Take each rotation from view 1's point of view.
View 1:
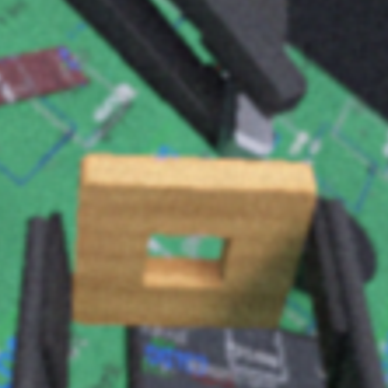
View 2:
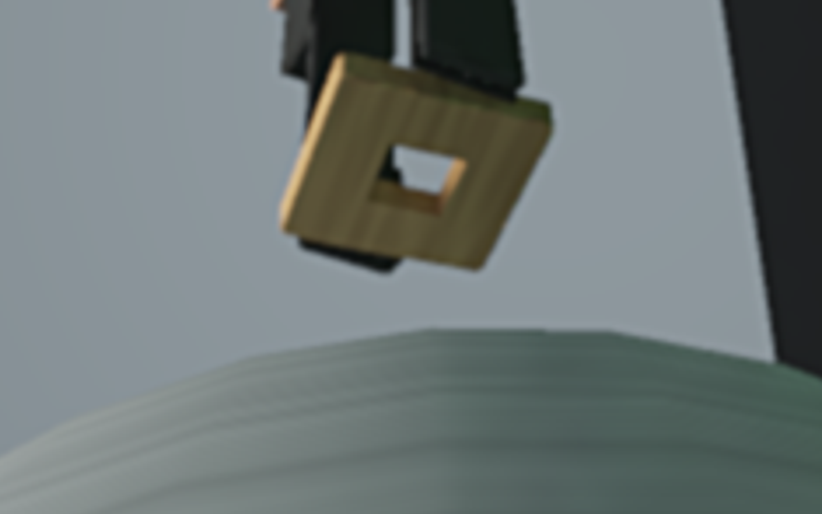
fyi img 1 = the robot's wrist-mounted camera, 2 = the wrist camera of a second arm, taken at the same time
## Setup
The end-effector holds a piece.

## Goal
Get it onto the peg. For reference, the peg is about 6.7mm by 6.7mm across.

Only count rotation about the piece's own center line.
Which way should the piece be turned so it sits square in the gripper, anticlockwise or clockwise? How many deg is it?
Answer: Anticlockwise, 8°

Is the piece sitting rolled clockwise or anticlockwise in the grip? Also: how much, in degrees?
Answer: Clockwise, 8°
